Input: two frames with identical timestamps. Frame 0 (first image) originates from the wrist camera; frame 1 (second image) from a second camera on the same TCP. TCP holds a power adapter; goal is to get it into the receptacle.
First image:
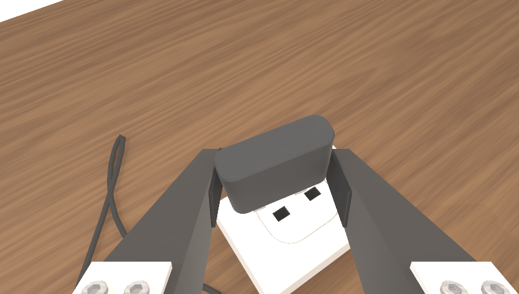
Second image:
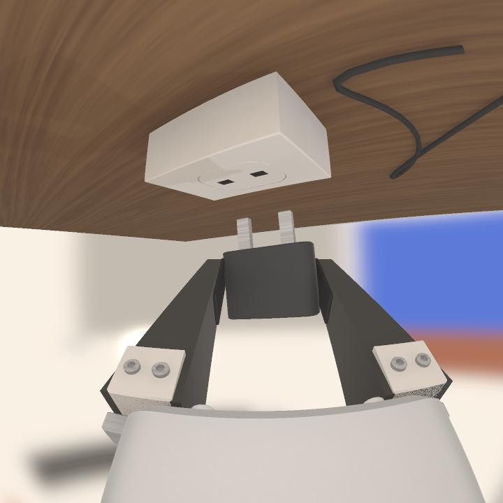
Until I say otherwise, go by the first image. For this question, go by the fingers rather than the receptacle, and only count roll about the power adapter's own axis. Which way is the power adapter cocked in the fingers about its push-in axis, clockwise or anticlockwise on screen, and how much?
anticlockwise, 21.8°

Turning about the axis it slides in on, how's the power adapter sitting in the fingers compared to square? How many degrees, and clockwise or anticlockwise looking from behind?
21.8 degrees anticlockwise

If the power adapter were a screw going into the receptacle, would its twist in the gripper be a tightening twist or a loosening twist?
It would be a loosening twist of 21.8 degrees.

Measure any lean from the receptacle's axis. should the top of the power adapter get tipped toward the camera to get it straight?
no

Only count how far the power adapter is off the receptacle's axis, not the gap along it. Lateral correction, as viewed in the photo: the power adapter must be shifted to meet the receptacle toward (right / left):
Right

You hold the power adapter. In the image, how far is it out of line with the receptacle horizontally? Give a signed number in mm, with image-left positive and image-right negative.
+9.8 mm

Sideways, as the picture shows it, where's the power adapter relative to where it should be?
Too far left

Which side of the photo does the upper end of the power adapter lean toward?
The left.

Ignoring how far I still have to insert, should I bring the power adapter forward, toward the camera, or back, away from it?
I should bring it back.

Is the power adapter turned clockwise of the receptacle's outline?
Yes.

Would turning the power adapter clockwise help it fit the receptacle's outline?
No.

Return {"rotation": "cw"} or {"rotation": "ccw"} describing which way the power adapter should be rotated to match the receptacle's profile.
{"rotation": "ccw"}
